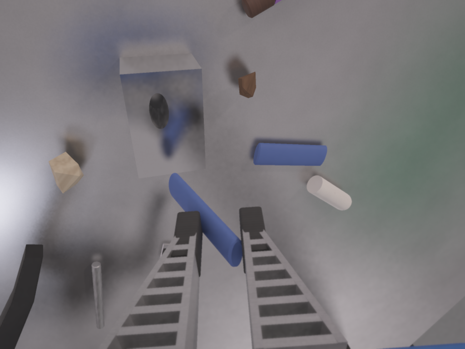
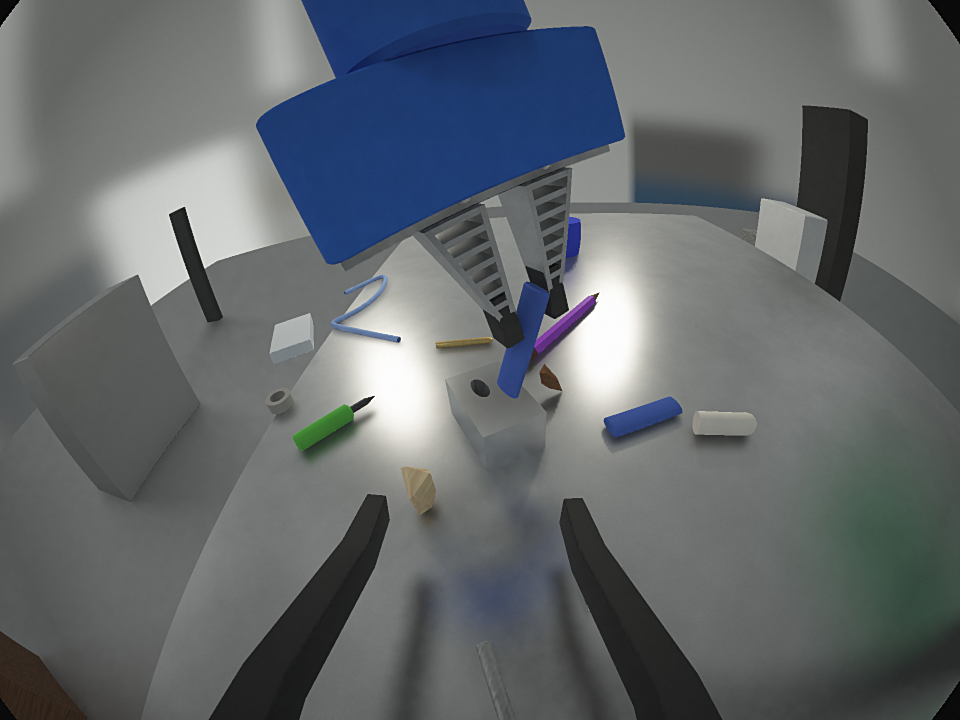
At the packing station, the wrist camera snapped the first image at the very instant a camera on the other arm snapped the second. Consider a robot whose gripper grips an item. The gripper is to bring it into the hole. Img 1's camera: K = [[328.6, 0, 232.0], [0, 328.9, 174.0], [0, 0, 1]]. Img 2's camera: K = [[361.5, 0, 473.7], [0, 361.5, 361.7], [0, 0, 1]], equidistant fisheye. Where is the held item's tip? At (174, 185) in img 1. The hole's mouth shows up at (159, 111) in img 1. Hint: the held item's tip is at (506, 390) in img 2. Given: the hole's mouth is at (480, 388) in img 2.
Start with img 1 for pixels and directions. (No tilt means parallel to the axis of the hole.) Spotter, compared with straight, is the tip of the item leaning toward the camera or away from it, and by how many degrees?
Toward the camera, 4°
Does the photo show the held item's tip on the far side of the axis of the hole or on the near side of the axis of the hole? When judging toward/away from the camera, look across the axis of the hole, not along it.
Far side
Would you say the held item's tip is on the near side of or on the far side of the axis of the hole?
Far side
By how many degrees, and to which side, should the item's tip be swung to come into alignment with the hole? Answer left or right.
19 degrees, right
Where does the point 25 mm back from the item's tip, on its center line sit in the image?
(200, 213)
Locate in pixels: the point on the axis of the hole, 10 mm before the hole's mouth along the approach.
(161, 120)
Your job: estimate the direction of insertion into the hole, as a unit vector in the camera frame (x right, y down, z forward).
[-0.27, -0.55, 0.79]
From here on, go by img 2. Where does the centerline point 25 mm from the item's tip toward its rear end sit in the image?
(520, 344)
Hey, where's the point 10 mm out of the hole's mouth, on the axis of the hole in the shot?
(478, 374)
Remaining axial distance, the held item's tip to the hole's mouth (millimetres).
19.1 mm
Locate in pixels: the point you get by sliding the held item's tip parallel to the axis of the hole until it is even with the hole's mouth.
(508, 418)
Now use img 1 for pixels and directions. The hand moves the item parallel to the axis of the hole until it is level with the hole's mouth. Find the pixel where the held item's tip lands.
(170, 165)
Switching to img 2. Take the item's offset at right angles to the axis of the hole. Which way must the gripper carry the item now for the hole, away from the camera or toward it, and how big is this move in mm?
Away from the camera, 28.3 mm.
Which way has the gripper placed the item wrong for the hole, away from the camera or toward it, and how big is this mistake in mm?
Toward the camera, 28.3 mm.
